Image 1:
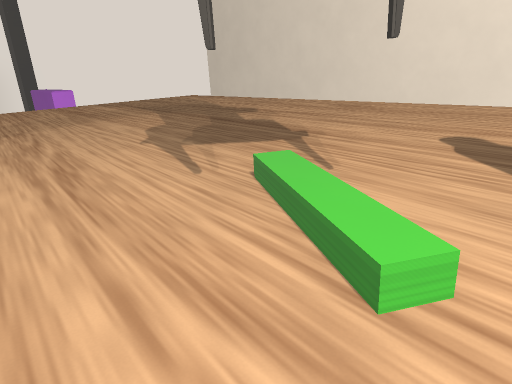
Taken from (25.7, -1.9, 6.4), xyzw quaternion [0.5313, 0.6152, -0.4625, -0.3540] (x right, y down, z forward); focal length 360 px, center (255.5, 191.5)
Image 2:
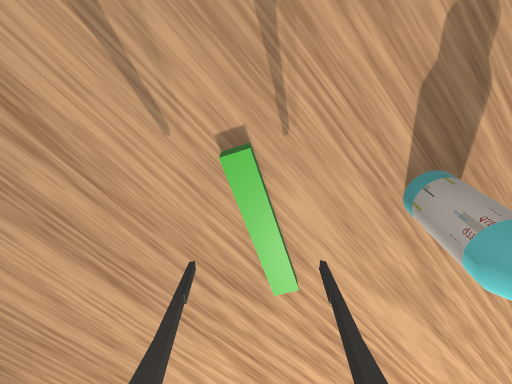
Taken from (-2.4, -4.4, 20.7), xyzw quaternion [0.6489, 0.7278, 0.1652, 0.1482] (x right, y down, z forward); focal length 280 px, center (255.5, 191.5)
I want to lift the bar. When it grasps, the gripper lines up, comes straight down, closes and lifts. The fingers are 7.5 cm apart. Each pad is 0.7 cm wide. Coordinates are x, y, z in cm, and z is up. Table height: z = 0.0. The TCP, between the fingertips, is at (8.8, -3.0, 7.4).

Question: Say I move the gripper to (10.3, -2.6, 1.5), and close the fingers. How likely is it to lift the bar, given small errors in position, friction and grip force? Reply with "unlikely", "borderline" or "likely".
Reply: borderline
